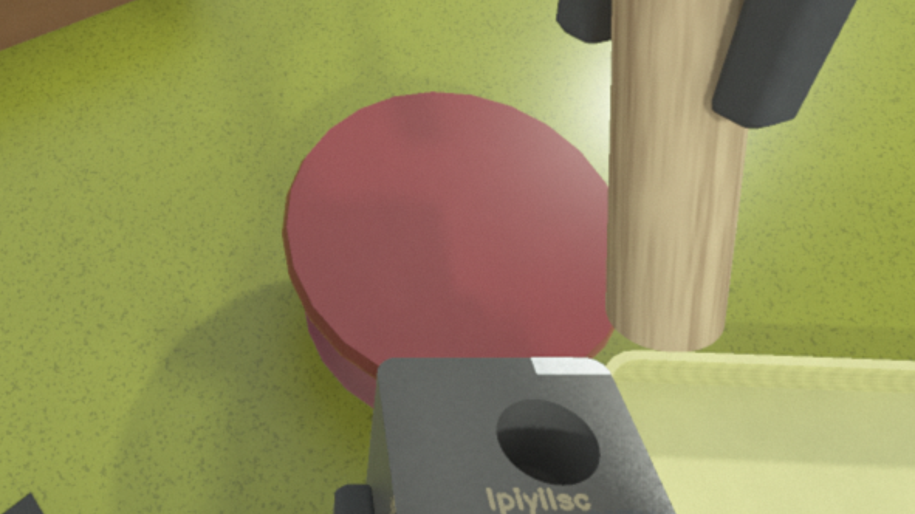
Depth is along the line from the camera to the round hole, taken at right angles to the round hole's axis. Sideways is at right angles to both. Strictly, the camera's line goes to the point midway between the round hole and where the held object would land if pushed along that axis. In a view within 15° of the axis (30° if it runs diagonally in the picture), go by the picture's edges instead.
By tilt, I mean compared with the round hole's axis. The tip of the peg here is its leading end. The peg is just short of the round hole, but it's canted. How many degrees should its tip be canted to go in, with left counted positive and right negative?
+11°
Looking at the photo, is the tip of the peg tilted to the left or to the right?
To the right.
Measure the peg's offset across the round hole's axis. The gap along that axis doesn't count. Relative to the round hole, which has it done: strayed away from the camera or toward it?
away
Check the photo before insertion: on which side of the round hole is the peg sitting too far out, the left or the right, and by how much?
The right, 7.3 mm
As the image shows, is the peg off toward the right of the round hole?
Yes
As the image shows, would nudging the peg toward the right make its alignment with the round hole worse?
Yes
